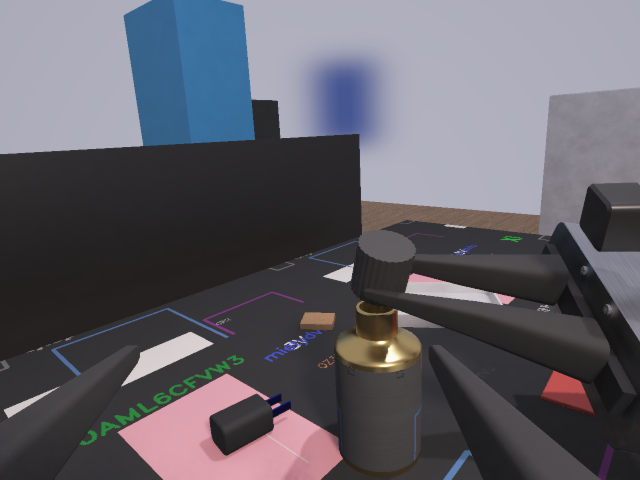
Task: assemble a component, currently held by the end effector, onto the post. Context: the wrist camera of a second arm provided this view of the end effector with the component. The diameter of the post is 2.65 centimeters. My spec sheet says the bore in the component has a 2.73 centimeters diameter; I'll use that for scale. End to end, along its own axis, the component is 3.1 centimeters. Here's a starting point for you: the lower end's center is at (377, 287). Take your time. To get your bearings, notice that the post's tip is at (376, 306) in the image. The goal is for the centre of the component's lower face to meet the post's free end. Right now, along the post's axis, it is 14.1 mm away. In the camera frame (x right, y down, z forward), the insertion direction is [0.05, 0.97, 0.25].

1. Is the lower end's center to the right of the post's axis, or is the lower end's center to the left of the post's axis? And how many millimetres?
Right, 1 mm
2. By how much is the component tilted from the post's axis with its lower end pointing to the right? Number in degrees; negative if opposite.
-10
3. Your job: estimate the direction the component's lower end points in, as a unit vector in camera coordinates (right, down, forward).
[-0.09, 0.83, 0.55]
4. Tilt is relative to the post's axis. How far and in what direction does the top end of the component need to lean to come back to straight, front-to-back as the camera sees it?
18° away from the camera
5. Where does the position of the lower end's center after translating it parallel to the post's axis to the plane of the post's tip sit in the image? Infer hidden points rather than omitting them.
(377, 309)
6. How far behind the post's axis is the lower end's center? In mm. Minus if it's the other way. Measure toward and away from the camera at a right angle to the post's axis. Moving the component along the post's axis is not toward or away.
-4
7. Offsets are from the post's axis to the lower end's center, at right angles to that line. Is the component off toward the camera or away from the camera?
toward the camera
